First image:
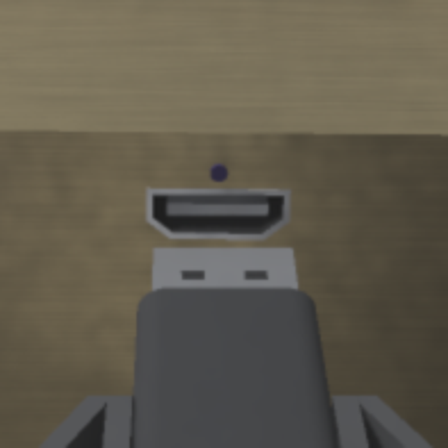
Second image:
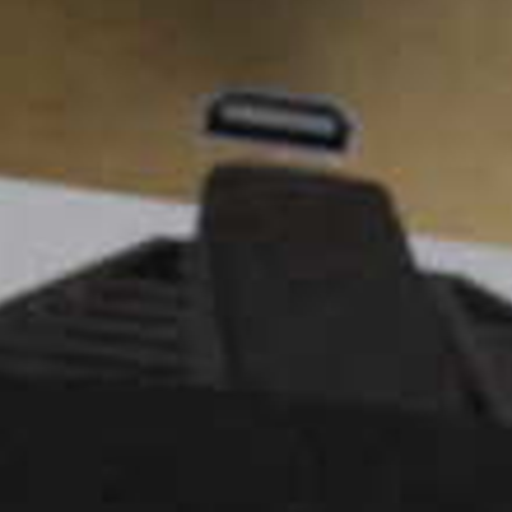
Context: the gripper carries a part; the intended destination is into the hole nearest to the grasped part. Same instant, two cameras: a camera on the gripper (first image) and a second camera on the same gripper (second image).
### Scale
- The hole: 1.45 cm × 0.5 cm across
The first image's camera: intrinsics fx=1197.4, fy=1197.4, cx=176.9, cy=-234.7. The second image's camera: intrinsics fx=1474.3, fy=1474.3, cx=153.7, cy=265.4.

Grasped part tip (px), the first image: (222, 265)
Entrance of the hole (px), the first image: (217, 214)
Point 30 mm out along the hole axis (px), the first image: (229, 428)
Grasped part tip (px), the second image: (283, 183)
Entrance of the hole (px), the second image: (278, 121)
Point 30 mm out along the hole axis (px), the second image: (307, 244)
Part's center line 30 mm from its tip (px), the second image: (315, 332)
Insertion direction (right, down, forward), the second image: [0.00, -0.42, 0.91]
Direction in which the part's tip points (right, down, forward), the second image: [0.00, -0.42, 0.91]
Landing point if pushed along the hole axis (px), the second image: (274, 140)
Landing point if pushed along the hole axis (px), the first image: (218, 197)

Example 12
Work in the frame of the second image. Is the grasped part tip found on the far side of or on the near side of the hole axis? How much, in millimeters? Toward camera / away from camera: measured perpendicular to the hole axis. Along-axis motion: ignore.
Far side, 1.9 mm

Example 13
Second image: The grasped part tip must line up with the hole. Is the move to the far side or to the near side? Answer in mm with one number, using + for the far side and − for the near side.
-1.9

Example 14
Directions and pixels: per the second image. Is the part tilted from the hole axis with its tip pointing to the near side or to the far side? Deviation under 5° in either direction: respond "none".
none

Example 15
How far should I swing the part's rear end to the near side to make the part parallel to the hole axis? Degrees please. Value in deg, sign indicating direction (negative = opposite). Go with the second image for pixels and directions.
0.0

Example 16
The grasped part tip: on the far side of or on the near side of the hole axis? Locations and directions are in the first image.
Near side

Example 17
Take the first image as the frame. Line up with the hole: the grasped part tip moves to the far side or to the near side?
Far side

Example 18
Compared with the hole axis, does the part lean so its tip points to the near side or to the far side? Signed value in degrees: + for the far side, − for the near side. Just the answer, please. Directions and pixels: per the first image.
0.0
